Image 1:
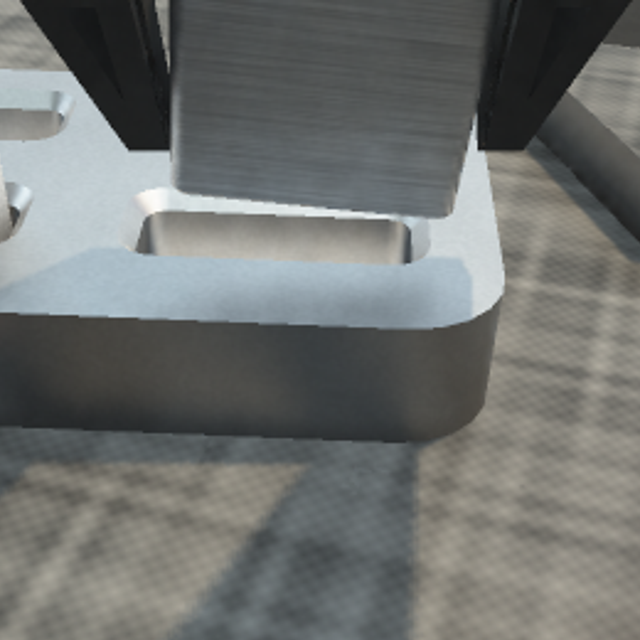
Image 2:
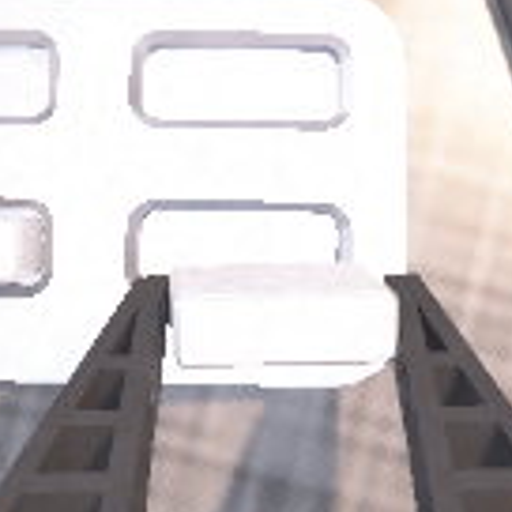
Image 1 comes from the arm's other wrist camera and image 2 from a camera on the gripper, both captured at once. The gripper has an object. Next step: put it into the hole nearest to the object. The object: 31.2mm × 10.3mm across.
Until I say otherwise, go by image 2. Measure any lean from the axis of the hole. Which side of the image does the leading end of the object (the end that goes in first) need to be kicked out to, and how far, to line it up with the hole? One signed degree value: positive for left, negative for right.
-5°
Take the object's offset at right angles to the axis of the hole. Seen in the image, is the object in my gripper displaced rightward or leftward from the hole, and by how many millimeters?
Rightward, 4.6 mm
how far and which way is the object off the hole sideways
4.6 mm right
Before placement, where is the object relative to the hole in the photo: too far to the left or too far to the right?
It's too far to the right.
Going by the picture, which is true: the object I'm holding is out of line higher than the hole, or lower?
lower
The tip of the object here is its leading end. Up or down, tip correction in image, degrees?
Down 7°
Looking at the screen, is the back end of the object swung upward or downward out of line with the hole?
downward
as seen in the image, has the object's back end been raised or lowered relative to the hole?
it's been lowered.
